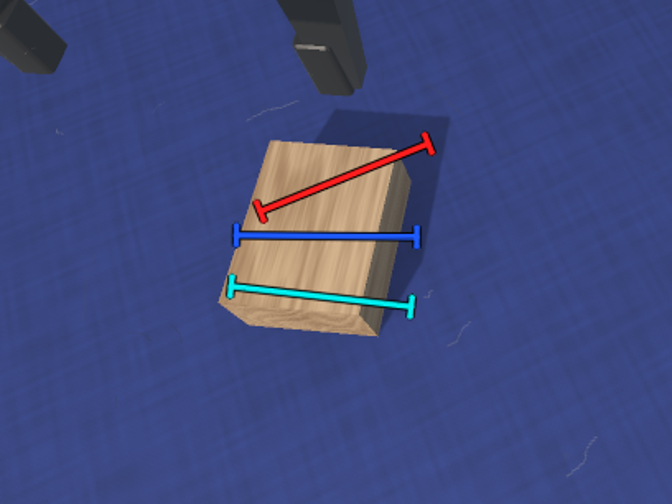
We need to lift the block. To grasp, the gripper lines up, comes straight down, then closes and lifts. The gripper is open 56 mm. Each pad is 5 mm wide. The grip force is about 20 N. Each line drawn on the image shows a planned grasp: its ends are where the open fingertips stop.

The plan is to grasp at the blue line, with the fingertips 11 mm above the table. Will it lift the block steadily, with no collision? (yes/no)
yes
